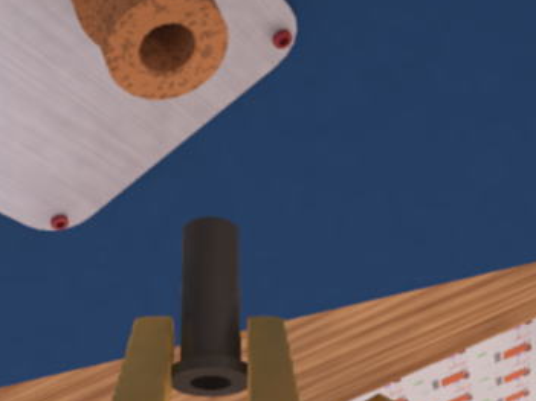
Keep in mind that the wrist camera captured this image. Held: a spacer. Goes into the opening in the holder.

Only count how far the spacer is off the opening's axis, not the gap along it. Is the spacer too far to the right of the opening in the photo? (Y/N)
N

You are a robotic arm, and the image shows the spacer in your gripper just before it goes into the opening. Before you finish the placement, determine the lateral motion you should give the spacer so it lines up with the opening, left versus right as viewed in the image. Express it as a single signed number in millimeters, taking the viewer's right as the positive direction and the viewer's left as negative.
+5.0 mm

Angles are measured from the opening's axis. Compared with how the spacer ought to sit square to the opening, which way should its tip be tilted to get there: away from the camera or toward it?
Away from the camera

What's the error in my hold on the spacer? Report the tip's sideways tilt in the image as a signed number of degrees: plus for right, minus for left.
19°

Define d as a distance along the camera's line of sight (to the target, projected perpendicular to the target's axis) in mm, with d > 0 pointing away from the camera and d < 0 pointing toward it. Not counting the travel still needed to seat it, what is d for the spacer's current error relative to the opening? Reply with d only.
13.4
